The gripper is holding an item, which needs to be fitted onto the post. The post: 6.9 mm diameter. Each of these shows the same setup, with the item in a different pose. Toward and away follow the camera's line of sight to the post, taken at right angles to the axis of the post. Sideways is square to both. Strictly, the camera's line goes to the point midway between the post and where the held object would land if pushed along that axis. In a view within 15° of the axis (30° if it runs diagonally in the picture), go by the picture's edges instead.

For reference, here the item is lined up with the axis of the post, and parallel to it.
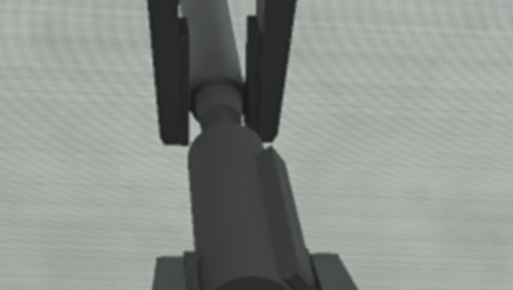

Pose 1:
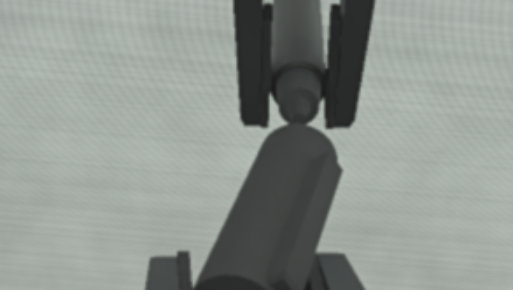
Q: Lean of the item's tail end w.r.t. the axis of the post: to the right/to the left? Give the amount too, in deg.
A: left, 10°
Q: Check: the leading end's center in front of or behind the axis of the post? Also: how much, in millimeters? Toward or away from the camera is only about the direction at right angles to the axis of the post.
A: in front, 1.3 mm
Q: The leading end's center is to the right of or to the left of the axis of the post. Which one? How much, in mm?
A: left, 0.2 mm
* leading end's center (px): [298, 159]
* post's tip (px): [299, 119]
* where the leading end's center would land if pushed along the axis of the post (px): [297, 111]
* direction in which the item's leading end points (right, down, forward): [0.30, -0.51, 0.81]

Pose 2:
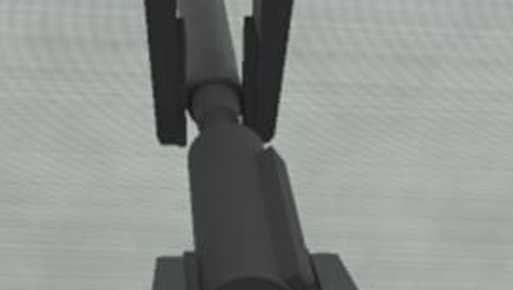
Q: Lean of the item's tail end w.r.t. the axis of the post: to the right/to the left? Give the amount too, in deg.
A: 0°
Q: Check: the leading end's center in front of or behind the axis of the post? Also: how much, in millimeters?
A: in front, 0.1 mm
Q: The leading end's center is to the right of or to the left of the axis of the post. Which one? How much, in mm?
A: right, 0.4 mm
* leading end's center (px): [226, 157]
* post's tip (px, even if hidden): [220, 138]
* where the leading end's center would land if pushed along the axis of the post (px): [223, 137]
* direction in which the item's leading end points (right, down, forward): [0.02, -0.52, 0.86]

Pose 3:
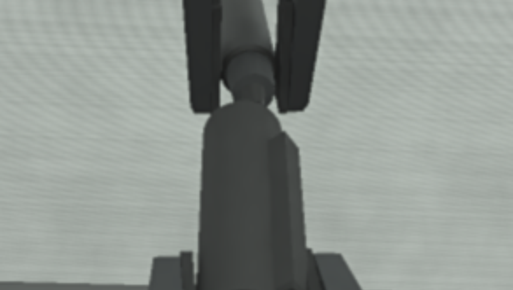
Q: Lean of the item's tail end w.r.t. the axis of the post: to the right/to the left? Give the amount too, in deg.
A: left, 5°
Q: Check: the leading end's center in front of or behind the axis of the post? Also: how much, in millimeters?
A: in front, 0.9 mm
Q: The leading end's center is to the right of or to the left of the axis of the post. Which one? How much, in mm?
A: left, 2.5 mm
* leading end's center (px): [242, 134]
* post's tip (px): [256, 107]
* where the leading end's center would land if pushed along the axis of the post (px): [237, 105]
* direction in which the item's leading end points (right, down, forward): [0.08, -0.62, 0.78]

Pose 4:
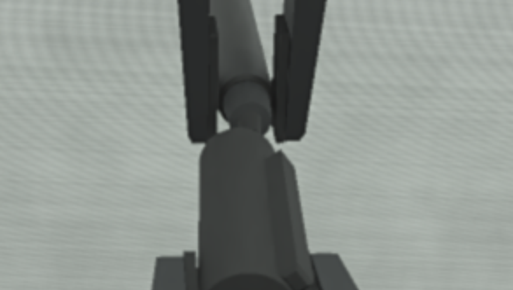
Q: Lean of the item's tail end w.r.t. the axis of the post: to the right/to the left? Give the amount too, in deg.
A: left, 2°
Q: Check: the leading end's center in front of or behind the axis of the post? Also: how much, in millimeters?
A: behind, 0.1 mm
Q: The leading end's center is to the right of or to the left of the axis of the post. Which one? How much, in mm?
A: left, 2.7 mm
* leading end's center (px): [237, 163]
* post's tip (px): [252, 135]
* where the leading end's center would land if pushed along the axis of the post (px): [234, 140]
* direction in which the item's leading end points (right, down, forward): [0.07, -0.49, 0.87]

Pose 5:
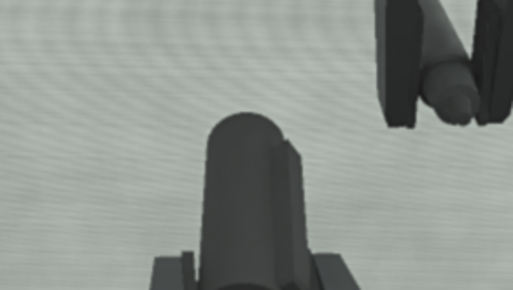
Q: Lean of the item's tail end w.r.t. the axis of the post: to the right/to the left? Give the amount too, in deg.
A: left, 3°
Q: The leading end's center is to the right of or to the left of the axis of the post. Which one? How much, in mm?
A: left, 28.9 mm
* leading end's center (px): [245, 146]
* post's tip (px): [464, 119]
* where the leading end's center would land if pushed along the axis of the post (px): [244, 136]
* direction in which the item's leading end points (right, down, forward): [0.10, -0.56, 0.82]

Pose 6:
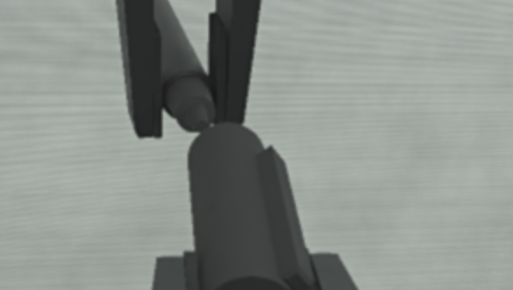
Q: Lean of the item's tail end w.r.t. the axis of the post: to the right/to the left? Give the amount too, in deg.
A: left, 7°
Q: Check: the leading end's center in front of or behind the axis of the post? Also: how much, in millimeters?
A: in front, 3.0 mm
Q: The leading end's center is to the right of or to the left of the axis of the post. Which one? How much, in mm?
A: right, 1.3 mm
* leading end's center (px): [226, 157]
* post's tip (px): [201, 126]
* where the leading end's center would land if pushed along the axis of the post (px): [201, 106]
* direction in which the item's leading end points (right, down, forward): [0.02, -0.52, 0.86]

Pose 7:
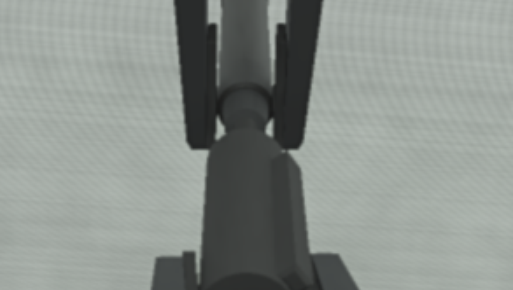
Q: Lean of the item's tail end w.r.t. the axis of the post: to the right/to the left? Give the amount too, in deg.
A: 0°
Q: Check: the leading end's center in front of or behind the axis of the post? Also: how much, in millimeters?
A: in front, 0.2 mm
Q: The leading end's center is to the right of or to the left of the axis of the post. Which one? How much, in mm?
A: 0.0 mm
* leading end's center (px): [245, 163]
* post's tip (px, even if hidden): [245, 140]
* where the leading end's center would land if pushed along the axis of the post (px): [245, 139]
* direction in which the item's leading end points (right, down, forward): [0.10, -0.49, 0.87]
